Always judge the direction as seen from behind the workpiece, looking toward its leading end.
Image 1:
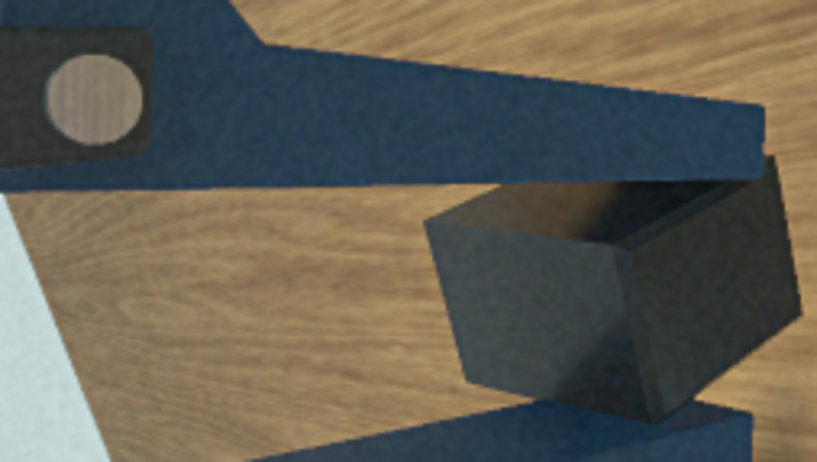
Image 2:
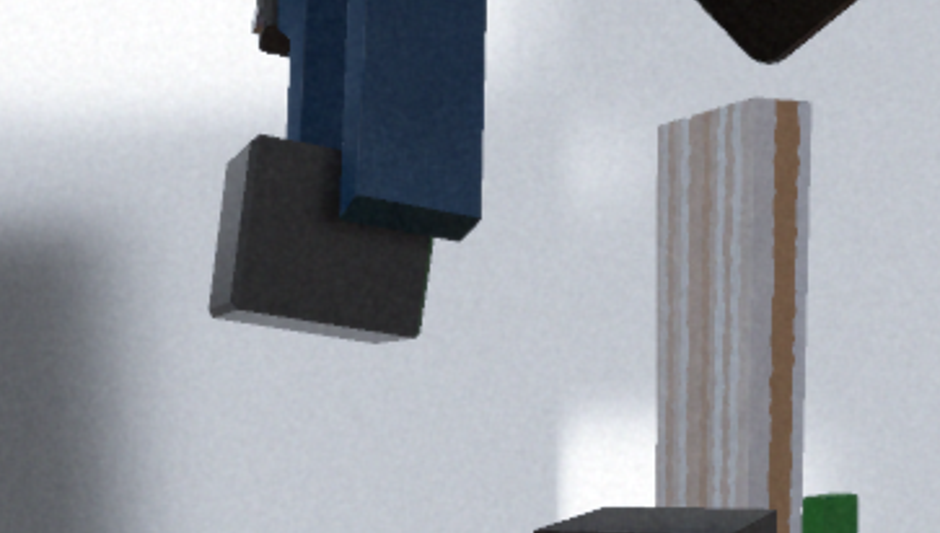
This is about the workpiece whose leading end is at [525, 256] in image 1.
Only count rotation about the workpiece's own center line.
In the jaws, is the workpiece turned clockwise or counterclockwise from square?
counterclockwise
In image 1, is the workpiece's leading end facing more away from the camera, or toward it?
away
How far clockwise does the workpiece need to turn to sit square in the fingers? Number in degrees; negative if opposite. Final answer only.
+19
